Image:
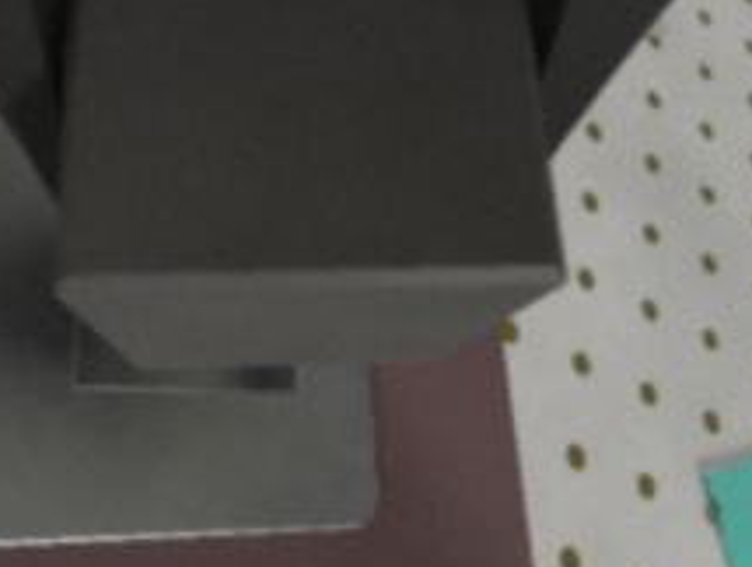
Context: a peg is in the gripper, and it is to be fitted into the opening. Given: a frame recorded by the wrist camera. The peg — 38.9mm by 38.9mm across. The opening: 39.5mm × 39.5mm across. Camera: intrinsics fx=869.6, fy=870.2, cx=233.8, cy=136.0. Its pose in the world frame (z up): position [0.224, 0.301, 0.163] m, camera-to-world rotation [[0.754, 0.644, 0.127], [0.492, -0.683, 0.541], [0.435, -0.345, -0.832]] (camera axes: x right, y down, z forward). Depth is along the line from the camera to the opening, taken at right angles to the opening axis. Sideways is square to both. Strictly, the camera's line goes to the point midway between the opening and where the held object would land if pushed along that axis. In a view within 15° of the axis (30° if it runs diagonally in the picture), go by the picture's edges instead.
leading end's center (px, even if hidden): [279, 225]
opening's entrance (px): [194, 269]
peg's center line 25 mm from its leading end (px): [285, 169]
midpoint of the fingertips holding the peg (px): [289, 188]
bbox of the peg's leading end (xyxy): [148, 104, 420, 360]
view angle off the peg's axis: 15°
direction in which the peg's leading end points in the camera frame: [0.02, 0.35, 0.93]
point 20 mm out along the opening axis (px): [245, 241]
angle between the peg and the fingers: 34°
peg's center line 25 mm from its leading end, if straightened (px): [380, 171]
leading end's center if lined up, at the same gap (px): [283, 220]
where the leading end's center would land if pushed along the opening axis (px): [190, 274]
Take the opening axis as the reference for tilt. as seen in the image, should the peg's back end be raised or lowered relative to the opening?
it should be lowered.
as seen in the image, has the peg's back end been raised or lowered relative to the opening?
it's been raised.
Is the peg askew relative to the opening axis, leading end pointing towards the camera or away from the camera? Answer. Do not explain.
away
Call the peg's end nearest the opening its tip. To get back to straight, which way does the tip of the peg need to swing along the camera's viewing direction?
Toward the camera
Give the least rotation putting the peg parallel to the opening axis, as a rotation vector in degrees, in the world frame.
[-16, 21, 0]
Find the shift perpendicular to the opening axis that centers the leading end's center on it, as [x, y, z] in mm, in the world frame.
[0.1, 1.1, 0.0]
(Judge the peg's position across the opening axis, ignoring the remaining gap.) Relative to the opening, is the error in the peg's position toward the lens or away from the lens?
Toward the lens
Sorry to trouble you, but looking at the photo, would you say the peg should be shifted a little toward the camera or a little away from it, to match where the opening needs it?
away
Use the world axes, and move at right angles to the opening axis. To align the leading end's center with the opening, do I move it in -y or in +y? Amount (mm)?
1 mm +y
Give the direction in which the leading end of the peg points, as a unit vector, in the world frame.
[0.36, 0.27, -0.89]
